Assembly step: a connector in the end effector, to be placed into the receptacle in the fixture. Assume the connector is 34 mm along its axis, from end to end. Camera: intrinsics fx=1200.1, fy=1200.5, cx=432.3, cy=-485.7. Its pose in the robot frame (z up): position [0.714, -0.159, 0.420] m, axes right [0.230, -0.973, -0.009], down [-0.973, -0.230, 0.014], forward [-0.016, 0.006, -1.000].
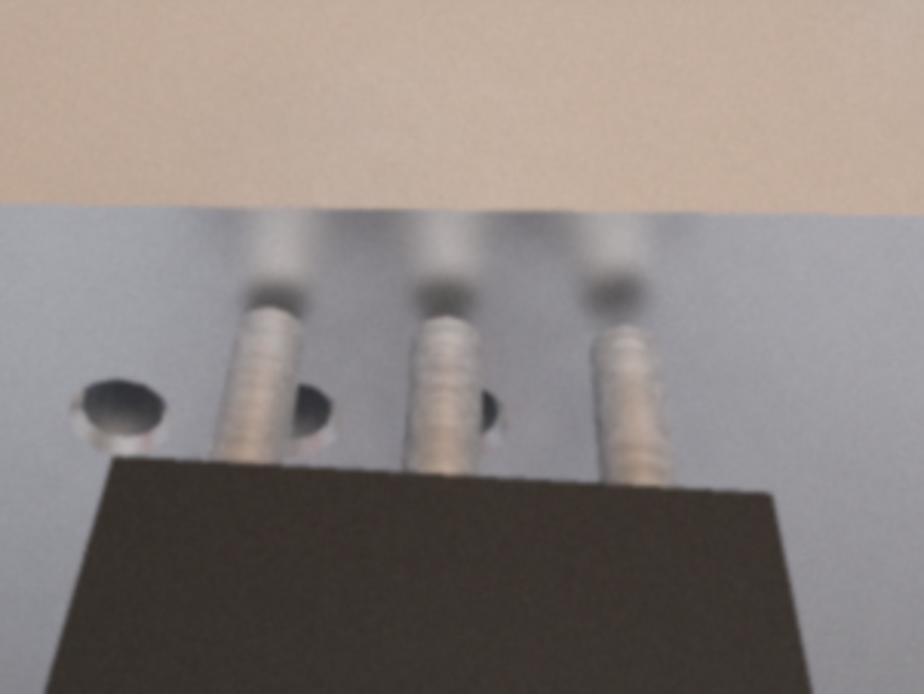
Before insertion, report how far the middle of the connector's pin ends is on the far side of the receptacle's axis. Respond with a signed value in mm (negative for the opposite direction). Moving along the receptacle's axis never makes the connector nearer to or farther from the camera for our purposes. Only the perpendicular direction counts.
-10.2
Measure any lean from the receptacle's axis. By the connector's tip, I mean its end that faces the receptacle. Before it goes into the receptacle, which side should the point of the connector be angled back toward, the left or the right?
It should be angled back toward the left.
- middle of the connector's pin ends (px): (446, 343)
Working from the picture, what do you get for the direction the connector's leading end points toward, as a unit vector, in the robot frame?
[0.29, 0.03, -0.96]
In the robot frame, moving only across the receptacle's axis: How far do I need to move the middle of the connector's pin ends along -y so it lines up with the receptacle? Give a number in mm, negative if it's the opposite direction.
-8.9
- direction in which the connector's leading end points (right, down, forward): [0.05, -0.30, 0.95]
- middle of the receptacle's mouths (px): (288, 419)
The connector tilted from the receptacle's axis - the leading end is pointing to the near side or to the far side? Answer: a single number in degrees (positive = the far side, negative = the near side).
-0.2
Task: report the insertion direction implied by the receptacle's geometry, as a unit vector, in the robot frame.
[0.28, 0.06, -0.96]
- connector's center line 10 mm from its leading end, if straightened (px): (446, 504)
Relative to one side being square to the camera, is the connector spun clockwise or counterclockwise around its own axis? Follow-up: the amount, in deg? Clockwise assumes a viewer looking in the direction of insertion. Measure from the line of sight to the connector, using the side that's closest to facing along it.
1.4 deg counterclockwise
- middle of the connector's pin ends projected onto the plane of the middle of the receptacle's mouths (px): (446, 321)
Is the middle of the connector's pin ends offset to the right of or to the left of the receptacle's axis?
right
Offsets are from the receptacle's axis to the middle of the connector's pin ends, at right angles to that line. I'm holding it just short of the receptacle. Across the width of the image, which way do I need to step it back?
To the left.
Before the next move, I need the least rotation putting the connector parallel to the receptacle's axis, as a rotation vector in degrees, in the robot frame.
[2, 1, 1]
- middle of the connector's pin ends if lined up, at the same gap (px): (285, 442)
